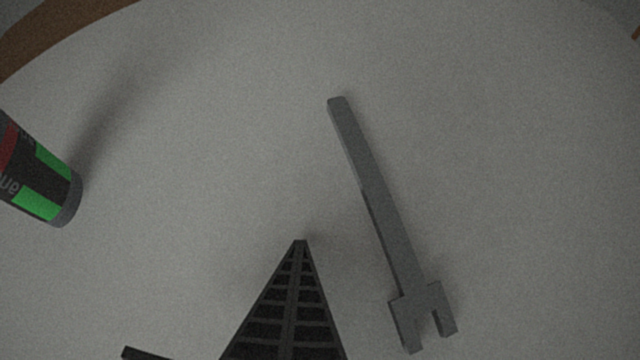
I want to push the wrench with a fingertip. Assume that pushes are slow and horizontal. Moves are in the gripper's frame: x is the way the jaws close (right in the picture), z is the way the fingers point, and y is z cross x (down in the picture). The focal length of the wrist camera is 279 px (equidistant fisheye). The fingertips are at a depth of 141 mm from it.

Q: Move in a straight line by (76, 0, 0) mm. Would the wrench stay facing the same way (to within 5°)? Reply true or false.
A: false

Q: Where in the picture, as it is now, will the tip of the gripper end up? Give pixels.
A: (440, 243)

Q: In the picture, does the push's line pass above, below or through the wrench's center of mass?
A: Below it
